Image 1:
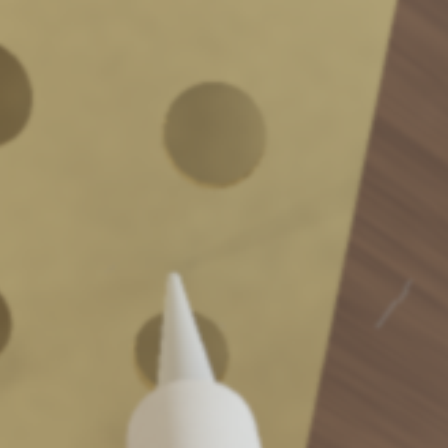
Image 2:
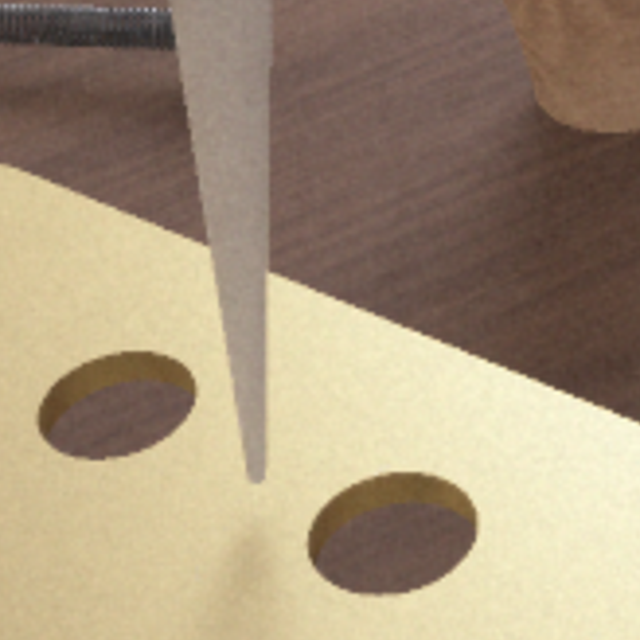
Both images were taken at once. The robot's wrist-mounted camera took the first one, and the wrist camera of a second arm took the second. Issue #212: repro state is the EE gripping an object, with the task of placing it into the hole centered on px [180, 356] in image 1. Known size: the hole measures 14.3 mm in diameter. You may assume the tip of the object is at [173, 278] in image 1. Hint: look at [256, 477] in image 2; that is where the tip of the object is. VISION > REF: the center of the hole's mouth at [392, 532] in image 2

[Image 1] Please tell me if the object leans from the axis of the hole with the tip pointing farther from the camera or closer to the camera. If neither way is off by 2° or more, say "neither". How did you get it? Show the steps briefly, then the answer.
If it were straight, the object would be seen about 15° from end-on
It's seen about 19° from end-on
Its back end leans 19 - 15 = 4° farther from the camera, so its tip points closer to the camera
Answer: closer

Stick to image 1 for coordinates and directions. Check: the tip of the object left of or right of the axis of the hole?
left

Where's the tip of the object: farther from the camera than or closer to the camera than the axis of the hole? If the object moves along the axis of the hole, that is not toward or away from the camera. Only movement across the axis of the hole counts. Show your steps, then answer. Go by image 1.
Image 1: tip at [173, 278], hole at [180, 356]
Image 2: tip at [256, 477], hole at [392, 532]
Let g be the gap along the axis, d the offset away from image 1's camera, and s the offset to the right in image 1
s ≈ -3.7 mm
In image 1 it looks -10.5 mm out along the axis: 0.31 g + 0.95 d + 0.03 s = -10.5
In image 2 it looks 6.9 mm out along the axis: 0.72 g - 0.55 d + 0.42 s = 6.9
Solving: g = 2.7 mm, d = -11.8 mm
Answer: closer

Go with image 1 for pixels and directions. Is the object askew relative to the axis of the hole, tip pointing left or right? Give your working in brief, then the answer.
Tip at [173, 278]
30 mm back along its center line: [182, 360]
If it were straight, that would be at [155, 341]
The difference has a component of 31.6 px right
At about 8.59 px/mm, that's 31.6 / 8.59 = 3.7 mm
Its back end leans asin(3.7 / 30) = 7° that way, so its tip points left
Answer: left
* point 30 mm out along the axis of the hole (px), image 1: [164, 431]
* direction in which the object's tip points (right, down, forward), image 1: [-0.10, -0.46, 0.88]
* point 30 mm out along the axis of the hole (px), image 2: [332, 248]
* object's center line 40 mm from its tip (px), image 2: [225, 66]
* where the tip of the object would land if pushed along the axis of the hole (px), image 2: [262, 500]
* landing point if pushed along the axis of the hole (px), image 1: [174, 273]

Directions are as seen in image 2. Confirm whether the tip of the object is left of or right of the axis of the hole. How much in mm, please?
left, 9.8 mm

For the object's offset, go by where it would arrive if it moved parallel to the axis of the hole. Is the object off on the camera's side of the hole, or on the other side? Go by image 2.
the other side

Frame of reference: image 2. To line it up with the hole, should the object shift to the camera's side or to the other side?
the camera's side

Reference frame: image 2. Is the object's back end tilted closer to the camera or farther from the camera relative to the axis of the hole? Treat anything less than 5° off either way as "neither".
neither

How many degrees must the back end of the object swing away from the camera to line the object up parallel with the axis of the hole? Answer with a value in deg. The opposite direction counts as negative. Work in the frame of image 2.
-2
